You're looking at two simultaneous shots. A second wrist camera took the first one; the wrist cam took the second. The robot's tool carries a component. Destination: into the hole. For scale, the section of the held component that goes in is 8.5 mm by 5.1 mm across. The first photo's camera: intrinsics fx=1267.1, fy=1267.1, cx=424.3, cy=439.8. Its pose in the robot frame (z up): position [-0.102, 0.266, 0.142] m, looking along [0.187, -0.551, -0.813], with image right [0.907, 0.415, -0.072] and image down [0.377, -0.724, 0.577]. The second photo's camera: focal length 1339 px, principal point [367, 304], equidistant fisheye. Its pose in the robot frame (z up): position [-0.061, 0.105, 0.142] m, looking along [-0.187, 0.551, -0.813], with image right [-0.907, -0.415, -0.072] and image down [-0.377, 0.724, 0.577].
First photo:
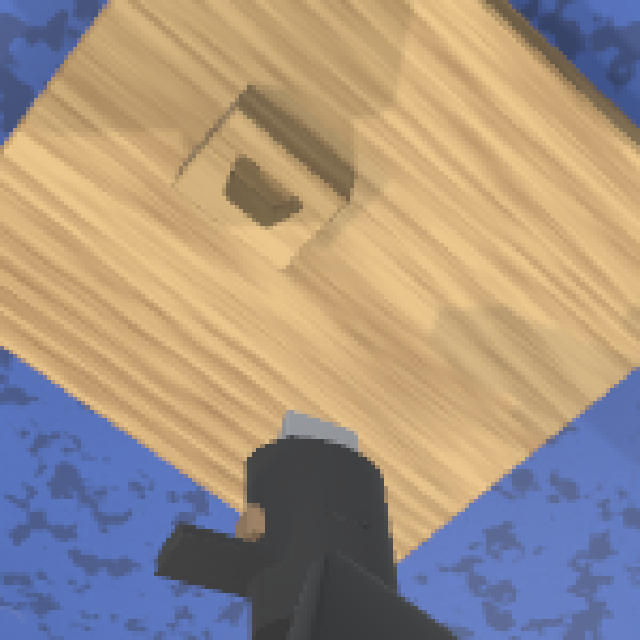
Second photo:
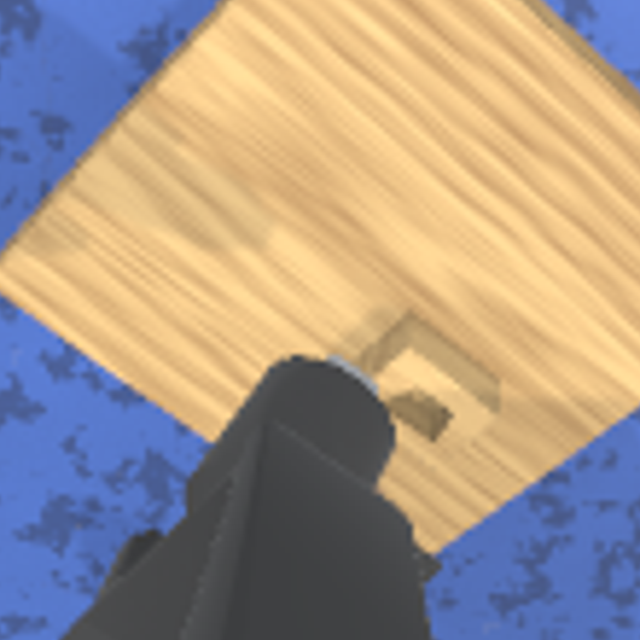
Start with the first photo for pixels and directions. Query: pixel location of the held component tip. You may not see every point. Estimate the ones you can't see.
[312, 434]
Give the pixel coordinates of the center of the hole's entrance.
[259, 195]
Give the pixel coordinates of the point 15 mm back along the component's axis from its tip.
[321, 544]
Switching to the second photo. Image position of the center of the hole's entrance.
[421, 412]
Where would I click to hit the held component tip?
[346, 385]
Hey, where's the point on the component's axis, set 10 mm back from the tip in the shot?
[317, 431]
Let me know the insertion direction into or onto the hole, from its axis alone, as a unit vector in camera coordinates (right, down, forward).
[0.07, -0.58, 0.81]
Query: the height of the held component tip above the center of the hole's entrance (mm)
18.3 mm
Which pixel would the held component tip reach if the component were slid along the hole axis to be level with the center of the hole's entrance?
[359, 285]
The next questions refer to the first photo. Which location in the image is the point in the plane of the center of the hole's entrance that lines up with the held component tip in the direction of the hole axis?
[334, 344]
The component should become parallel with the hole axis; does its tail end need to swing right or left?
left
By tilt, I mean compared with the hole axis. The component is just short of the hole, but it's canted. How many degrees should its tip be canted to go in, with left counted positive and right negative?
-14°
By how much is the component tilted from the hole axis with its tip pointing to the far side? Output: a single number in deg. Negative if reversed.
-6
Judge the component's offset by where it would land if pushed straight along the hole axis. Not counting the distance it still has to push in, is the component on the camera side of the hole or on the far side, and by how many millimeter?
On the far side, 15.1 mm.
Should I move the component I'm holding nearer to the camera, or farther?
I should move it nearer.
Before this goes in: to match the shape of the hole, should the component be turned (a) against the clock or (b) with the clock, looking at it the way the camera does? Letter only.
b
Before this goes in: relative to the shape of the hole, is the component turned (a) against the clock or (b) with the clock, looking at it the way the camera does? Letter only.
a
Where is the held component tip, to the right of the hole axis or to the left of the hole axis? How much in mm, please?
right, 13.2 mm
